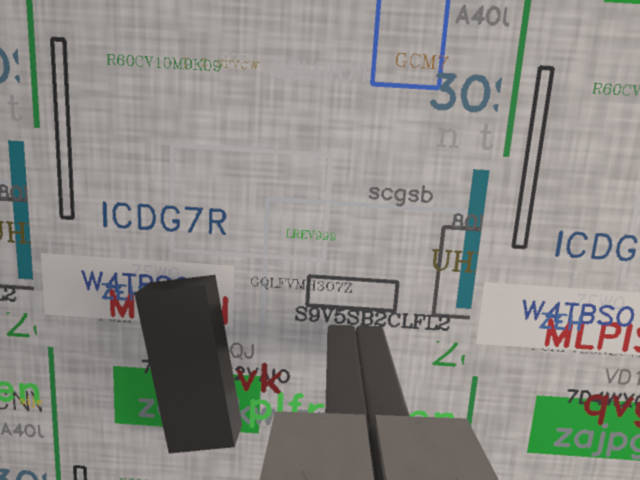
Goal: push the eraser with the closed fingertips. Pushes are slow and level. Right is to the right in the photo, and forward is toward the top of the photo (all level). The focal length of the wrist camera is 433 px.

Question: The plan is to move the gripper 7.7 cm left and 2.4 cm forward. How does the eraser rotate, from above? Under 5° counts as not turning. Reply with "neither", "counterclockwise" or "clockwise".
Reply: counterclockwise

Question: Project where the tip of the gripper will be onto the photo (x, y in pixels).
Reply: [130, 275]

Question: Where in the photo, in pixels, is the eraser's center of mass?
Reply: [192, 363]

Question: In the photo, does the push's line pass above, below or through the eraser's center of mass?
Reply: Above it
